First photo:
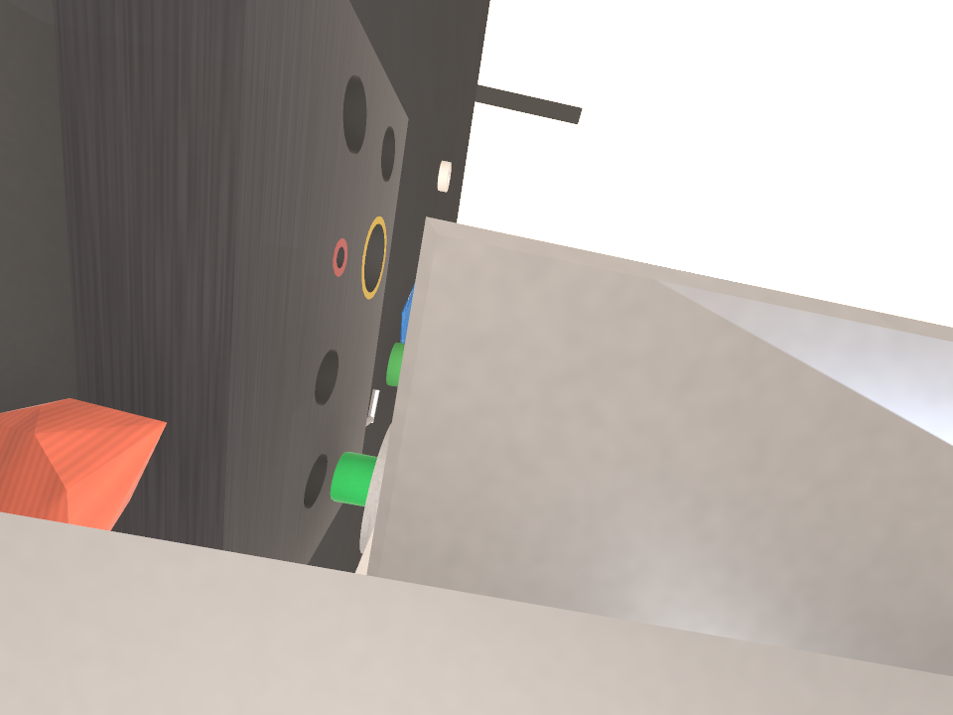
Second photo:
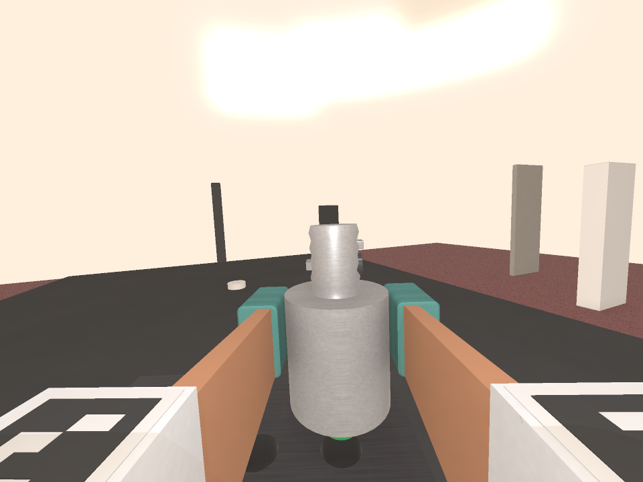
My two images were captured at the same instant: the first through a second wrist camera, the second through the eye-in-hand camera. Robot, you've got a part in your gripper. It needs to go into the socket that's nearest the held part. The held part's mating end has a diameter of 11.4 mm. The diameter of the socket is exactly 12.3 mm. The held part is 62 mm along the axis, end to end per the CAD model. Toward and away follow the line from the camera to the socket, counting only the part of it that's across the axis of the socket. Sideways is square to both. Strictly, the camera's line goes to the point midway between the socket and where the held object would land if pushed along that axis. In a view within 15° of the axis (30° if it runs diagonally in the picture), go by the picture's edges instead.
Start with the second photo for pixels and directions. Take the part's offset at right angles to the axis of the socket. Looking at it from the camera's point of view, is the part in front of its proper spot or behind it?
behind
